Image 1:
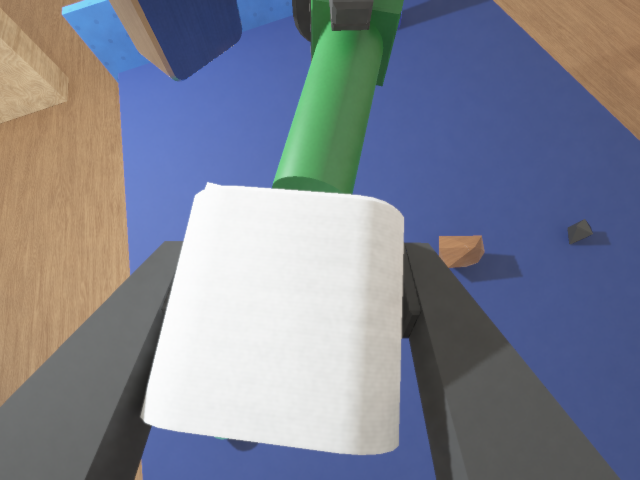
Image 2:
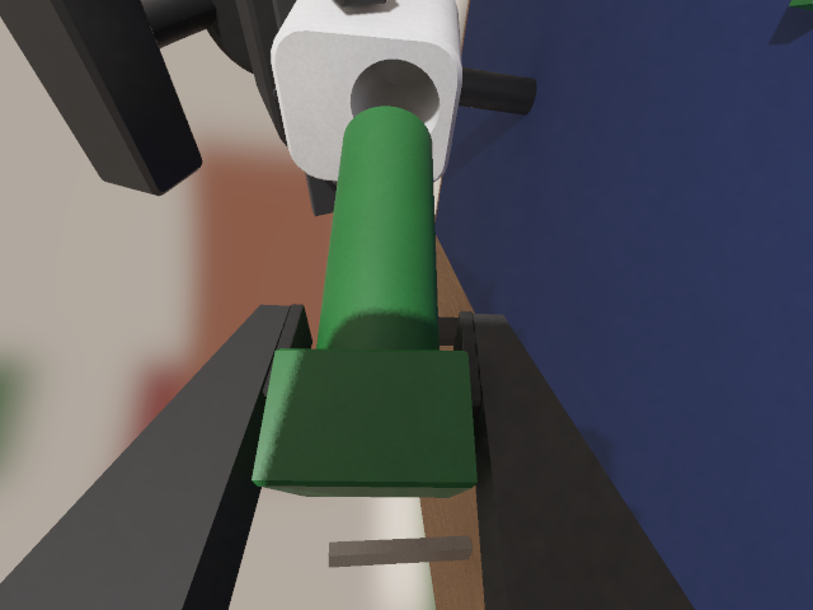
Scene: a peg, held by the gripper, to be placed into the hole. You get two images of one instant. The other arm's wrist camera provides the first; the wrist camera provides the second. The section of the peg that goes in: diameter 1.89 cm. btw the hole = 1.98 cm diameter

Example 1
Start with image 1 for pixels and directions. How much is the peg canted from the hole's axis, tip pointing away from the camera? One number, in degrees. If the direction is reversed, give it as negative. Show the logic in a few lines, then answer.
Tip at [310, 198]
50 mm back along its center line: [350, 49]
If it were straight, that would be at [330, 40]
The difference has a component of 4.6 px away from the camera
At about 3.15 px/mm, that's 4.6 / 3.15 = 1.5 mm
Its tail end leans asin(1.5 / 50) = 2° that way, so its tip points toward the camera
Answer: -2
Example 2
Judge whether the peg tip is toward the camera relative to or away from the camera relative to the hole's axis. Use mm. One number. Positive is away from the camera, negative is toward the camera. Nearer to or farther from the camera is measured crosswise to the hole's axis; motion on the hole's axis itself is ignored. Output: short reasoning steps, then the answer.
Image 1: tip at [310, 198], hole at [292, 238]
Image 2: tip at [387, 147], hole at [395, 107]
Let g be the gap along the axis, d the offset away from image 1's camera, and s the offset to the right in image 1
s ≈ 3.1 mm
In image 1 it looks 10.0 mm out along the axis: 0.96 g - 0.29 d + 0.01 s = 10.0
In image 2 it looks -0.5 mm across the axis (right is positive): 0.97 d + 0.23 s = -0.5
Solving: g = 10.0 mm, d = -1.3 mm
Answer: -1.3
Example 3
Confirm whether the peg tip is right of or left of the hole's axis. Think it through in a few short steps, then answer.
Tip at [310, 198], hole at [292, 238]
Gap along the axis ≈ 10.1 mm
Pushed straight in, it lands at [305, 239]
Its miss has a component of 13.5 px right
Scale that way ≈ 4.38 px/mm
Offset = 13.5 / 4.38 = 3.1 mm
Answer: Right
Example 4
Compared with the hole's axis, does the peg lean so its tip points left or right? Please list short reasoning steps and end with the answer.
Tip at [310, 198]
50 mm back along its center line: [350, 49]
If it were straight, that would be at [330, 40]
The difference has a component of 21.1 px right
At about 3.46 px/mm, that's 21.1 / 3.46 = 6.1 mm
Its tail end leans asin(6.1 / 50) = 7° that way, so its tip points left
Answer: Left
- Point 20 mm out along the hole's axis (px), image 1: [302, 163]
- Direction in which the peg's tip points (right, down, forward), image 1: [-0.22, 0.92, -0.33]
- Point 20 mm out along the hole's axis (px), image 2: [388, 162]
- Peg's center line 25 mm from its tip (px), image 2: [383, 241]
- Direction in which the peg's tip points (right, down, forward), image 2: [0.01, -0.88, 0.48]
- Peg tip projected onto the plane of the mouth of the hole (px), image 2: [391, 121]
